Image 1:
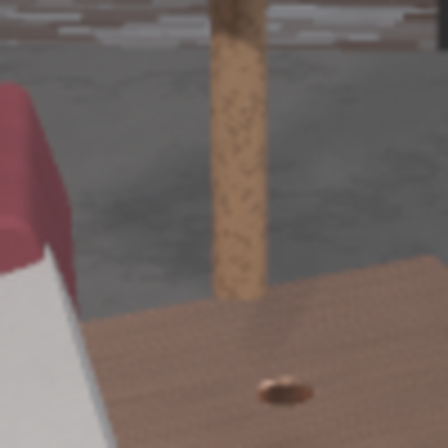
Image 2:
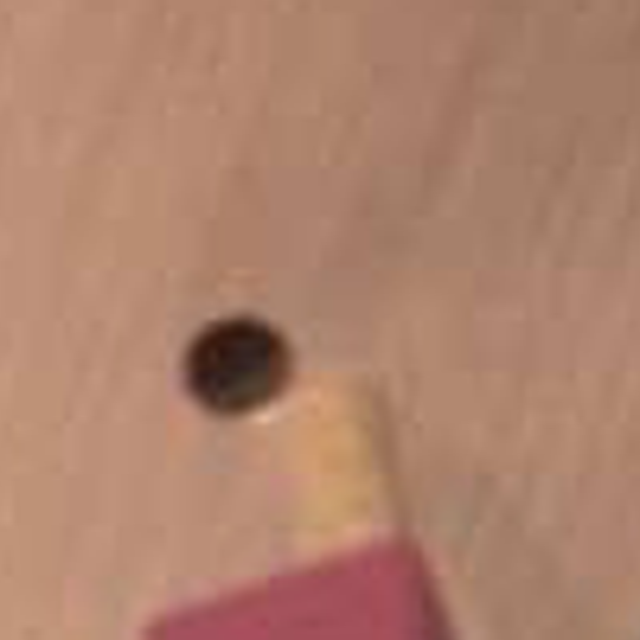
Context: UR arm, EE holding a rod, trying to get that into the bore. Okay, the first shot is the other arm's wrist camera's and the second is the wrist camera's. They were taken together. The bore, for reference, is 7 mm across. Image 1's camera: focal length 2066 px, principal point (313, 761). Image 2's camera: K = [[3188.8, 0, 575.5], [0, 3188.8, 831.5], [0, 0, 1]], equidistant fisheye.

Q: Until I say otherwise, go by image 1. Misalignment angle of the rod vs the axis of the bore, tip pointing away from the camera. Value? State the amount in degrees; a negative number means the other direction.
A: -1

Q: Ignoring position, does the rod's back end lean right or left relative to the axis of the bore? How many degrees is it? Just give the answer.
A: right, 2°

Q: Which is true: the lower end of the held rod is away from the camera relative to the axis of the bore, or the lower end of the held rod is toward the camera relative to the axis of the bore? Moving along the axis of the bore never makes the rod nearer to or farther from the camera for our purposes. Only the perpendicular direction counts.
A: away
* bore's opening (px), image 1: (284, 392)
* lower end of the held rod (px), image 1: (239, 290)
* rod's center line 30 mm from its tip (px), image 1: (238, 34)
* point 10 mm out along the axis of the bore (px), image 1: (282, 315)
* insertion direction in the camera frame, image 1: [0.02, 0.82, 0.57]
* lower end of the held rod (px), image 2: (335, 417)
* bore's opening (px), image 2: (240, 370)
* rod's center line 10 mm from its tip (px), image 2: (348, 496)
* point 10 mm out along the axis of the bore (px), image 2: (249, 437)
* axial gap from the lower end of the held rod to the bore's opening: 12.6 mm
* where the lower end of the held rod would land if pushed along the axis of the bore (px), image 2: (318, 333)
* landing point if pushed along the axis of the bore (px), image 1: (243, 386)

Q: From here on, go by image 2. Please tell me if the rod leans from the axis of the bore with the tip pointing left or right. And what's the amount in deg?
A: right, 1°

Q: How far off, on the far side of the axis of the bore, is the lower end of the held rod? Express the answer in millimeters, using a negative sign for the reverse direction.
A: -1.5

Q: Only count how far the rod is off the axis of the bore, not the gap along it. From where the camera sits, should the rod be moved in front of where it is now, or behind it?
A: behind
